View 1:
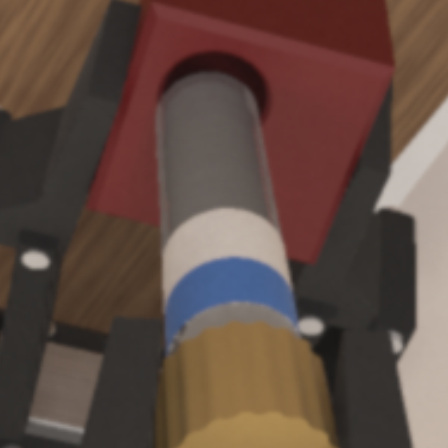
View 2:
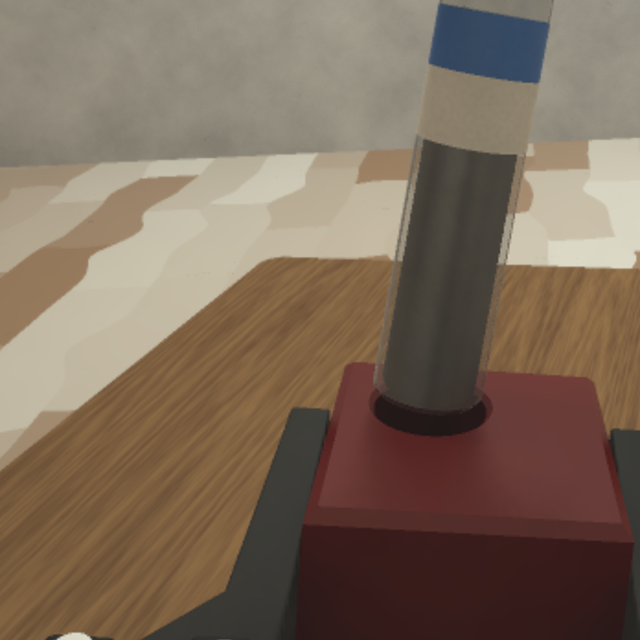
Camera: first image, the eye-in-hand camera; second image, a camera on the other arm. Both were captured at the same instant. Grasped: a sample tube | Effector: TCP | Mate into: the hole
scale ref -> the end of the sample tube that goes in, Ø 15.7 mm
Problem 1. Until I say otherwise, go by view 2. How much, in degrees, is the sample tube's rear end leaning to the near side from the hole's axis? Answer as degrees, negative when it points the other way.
-5.6
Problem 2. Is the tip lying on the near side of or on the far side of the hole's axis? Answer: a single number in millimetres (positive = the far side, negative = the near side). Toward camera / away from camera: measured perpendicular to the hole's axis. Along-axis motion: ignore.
-1.5
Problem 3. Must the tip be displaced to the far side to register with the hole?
yes
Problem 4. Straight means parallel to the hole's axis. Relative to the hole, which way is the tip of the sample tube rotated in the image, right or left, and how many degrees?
Left, 5.0 degrees
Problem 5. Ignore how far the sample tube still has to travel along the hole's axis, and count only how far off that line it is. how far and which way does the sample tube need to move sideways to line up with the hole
0.7 mm right
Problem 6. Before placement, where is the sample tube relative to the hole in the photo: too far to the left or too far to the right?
It's too far to the left.
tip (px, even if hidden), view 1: [206, 114]
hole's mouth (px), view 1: [214, 99]
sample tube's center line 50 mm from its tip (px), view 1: [231, 328]
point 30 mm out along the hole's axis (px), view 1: [204, 224]
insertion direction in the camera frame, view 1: [-0.02, -0.42, 0.91]
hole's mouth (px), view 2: [431, 403]
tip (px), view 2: [426, 393]
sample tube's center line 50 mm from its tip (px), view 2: [488, 49]
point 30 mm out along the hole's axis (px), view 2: [448, 204]
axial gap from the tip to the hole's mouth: 2.3 mm
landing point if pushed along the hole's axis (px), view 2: [425, 408]
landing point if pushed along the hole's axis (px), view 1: [207, 106]
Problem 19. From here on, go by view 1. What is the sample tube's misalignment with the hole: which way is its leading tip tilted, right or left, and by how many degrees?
Left, 6.1 degrees
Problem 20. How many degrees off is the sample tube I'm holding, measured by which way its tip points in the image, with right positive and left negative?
-6.1°
